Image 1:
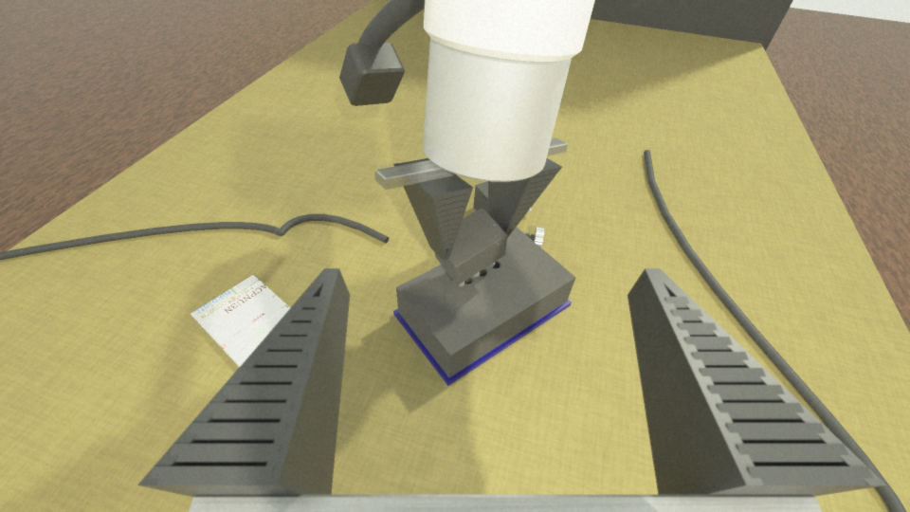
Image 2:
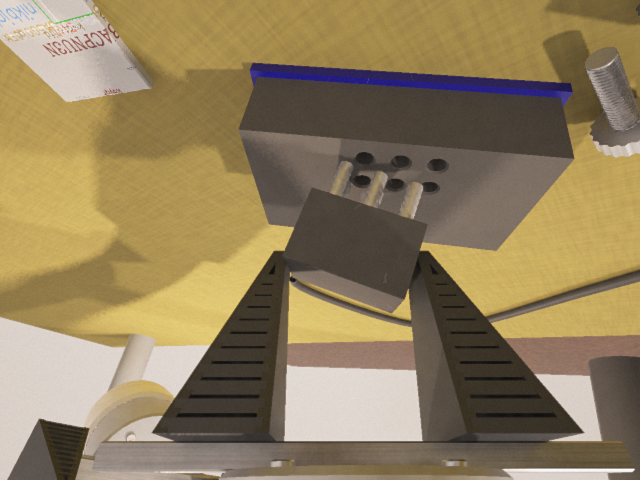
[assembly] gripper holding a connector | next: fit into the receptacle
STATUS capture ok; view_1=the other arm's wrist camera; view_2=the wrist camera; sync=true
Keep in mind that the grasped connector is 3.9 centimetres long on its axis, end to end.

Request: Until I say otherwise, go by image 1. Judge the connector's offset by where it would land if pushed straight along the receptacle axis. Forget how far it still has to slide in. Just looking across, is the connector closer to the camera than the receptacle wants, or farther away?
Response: closer
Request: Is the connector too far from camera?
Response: No
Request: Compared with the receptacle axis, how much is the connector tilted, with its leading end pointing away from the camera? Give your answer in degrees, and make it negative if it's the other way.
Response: 14.2
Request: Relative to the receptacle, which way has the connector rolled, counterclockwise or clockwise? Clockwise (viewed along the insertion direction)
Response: Clockwise
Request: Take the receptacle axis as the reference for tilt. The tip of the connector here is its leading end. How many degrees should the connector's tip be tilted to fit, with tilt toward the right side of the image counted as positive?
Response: -3.7°
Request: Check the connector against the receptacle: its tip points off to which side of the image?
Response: Right
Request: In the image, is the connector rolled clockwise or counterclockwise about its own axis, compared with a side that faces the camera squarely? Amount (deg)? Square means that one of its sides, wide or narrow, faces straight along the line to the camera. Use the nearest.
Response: Counterclockwise, 33.3°
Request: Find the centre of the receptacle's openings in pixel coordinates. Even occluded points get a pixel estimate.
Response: (476, 266)
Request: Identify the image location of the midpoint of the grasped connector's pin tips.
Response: (470, 267)
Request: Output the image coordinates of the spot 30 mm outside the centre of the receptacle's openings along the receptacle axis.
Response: (480, 234)
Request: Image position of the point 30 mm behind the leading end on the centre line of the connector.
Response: (469, 243)
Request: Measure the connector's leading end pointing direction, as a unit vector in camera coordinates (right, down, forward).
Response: [0.05, 0.50, 0.87]
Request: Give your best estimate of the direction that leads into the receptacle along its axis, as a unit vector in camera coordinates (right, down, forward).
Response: [-0.04, 0.69, 0.73]
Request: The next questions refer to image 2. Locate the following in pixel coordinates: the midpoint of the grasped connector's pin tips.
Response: (379, 184)
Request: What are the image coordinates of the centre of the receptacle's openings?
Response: (397, 174)
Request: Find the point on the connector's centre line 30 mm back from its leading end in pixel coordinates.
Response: (350, 261)
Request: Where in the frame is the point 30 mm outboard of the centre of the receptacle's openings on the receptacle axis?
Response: (392, 250)
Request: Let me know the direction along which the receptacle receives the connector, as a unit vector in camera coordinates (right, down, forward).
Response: [0.16, -0.87, 0.47]
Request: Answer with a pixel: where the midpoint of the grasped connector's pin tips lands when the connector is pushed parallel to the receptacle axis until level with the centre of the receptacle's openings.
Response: (379, 175)
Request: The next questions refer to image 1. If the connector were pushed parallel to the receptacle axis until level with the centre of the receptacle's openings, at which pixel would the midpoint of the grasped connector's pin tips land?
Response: (470, 271)
